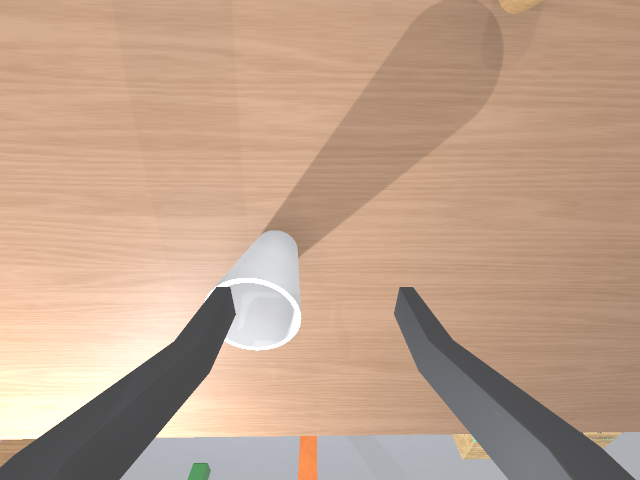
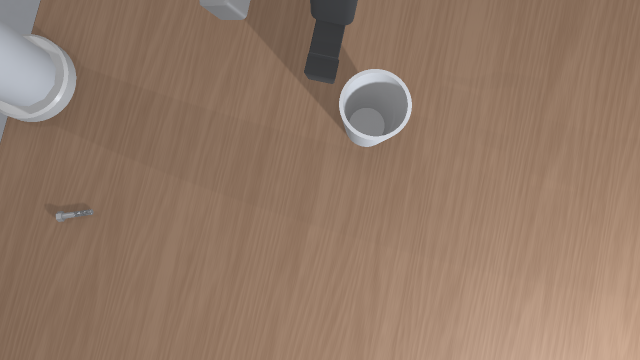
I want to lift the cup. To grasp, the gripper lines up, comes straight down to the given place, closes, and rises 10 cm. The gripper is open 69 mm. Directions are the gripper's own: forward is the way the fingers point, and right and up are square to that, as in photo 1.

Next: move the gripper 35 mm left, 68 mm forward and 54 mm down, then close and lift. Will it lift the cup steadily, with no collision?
No
